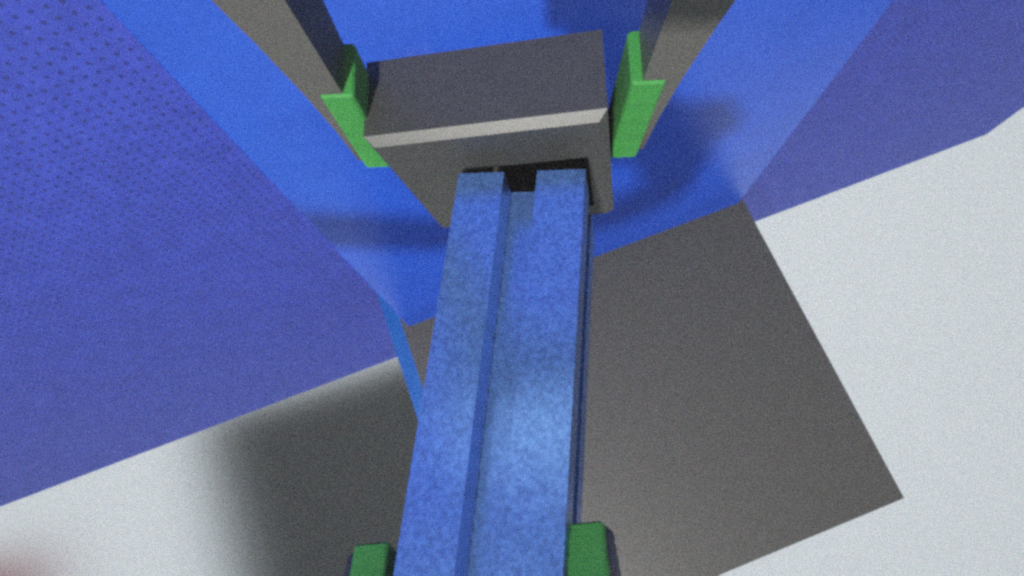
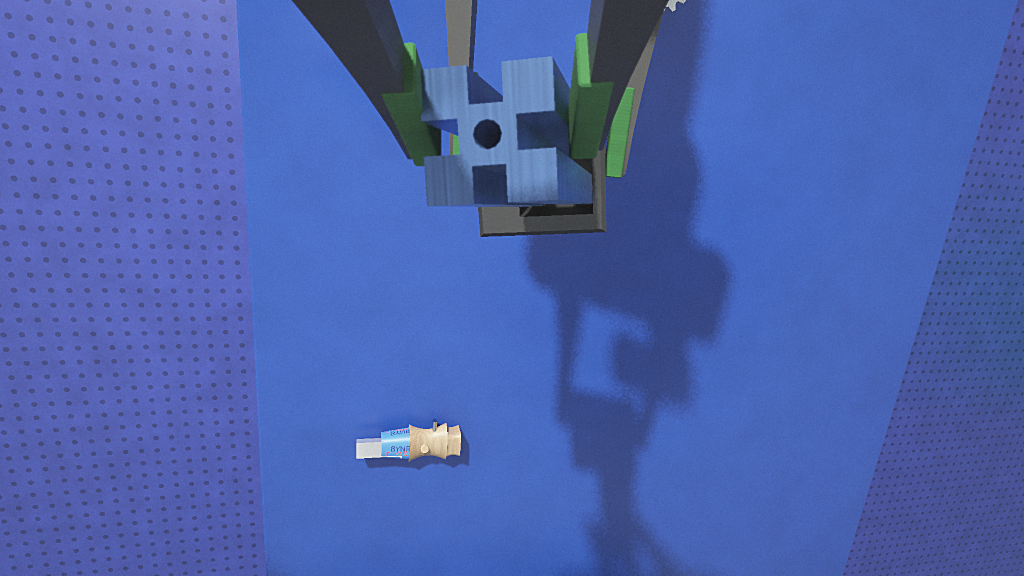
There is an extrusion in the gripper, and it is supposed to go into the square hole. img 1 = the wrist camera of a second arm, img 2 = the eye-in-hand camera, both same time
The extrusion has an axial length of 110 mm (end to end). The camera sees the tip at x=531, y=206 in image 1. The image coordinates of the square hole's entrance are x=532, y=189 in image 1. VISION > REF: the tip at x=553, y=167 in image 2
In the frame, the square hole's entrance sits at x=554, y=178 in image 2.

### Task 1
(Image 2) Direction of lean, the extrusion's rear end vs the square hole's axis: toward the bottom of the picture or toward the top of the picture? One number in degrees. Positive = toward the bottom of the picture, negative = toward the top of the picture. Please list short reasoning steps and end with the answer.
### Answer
Tip at x=553, y=167
50 mm back along its center line: x=532, y=156
If it were straight, that would be at x=547, y=187
The difference has a component of 29.9 px toward the top of the picture
At about 3.17 px/mm, that's 29.9 / 3.17 = 9.4 mm
Its rear end leans asin(9.4 / 50) = 11° that way, so its tip points toward the bottom of the picture
So: -11
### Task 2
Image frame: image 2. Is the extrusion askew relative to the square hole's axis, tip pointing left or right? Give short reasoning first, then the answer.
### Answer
Tip at x=553, y=167
50 mm back along its center line: x=532, y=156
If it were straight, that would be at x=547, y=187
The difference has a component of 15.3 px left
At about 3.14 px/mm, that's 15.3 / 3.14 = 4.9 mm
Its rear end leans asin(4.9 / 50) = 6° that way, so its tip points right
So: right
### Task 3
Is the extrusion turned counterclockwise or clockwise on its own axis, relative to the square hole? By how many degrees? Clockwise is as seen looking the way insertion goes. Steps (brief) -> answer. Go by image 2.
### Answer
Across its tip, its midline runs from x=552, y=128 to x=555, y=205
Matched to the square hole, that would run from x=552, y=128 to x=554, y=205
So it's rolled about 1° counterclockwise
So: counterclockwise, 1 deg
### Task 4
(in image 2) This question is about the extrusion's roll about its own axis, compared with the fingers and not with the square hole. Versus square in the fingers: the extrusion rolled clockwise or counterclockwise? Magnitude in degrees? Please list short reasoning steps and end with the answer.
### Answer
Across its tip, its midline runs from x=552, y=128 to x=555, y=205
Square in the fingers, that would run from x=552, y=128 to x=555, y=205
So it's rolled about 0°
So: 0 deg
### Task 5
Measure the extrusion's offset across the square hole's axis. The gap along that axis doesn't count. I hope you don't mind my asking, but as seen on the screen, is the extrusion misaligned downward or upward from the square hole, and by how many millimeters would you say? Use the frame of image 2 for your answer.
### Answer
Upward, 5.6 mm
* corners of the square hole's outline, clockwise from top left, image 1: x=461, y=170, x=587, y=157, x=594, y=205, x=489, y=215
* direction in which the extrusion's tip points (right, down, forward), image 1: [0.10, -0.90, 0.42]
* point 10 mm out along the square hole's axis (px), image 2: x=553, y=182
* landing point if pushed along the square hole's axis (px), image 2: x=554, y=164
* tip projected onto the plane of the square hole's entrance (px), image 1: x=530, y=180
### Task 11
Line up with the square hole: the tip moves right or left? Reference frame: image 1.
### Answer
right
